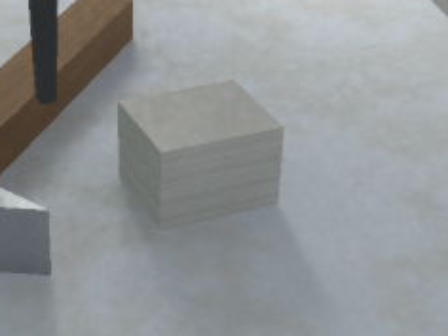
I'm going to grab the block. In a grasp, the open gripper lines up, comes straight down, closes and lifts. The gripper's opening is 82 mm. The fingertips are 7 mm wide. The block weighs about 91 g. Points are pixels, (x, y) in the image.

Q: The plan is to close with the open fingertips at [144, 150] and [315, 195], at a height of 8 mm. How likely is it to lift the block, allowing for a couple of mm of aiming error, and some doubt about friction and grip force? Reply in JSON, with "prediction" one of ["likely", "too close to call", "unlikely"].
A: {"prediction": "too close to call"}
